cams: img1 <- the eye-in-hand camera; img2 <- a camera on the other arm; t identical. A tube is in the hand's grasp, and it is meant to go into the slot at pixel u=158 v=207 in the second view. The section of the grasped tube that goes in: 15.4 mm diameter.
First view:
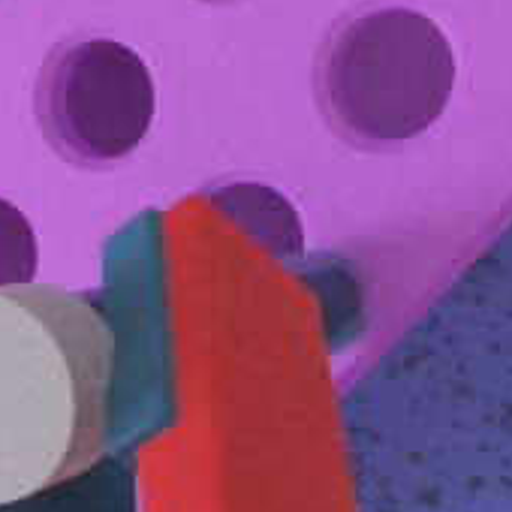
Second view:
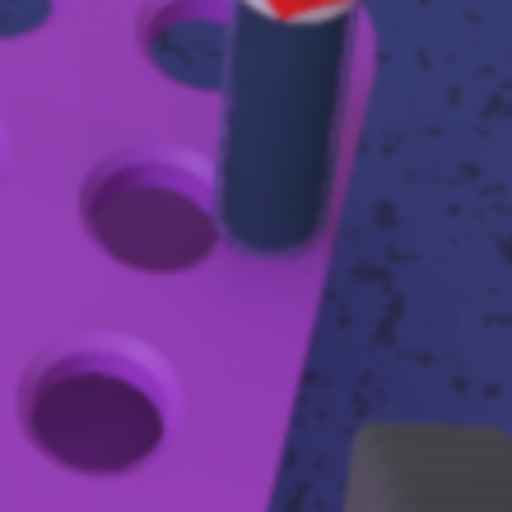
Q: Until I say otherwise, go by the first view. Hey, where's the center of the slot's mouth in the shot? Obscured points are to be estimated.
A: [242, 243]

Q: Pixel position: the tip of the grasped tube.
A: [320, 302]

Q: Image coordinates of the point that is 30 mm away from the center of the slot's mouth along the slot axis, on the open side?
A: [162, 272]

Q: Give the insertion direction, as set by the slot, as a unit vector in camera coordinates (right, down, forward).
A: [0.44, -0.26, 0.86]

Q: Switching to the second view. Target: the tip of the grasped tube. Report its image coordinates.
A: [268, 219]

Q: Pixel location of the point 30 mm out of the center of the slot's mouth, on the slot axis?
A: [178, 68]

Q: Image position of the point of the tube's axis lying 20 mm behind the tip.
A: [280, 122]

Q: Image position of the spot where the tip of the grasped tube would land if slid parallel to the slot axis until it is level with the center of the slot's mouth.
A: [267, 222]

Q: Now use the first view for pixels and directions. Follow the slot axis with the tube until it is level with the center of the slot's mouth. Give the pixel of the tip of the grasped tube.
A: [322, 302]

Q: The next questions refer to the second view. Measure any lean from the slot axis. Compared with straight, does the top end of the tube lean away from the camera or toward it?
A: away

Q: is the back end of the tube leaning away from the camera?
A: yes

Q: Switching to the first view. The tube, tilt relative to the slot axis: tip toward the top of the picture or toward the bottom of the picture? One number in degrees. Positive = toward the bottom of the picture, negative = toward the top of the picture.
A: 4

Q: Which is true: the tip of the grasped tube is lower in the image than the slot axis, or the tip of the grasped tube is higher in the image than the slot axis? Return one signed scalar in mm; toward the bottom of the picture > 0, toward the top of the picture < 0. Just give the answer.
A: 13

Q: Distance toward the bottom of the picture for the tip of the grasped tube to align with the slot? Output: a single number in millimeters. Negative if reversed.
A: -13
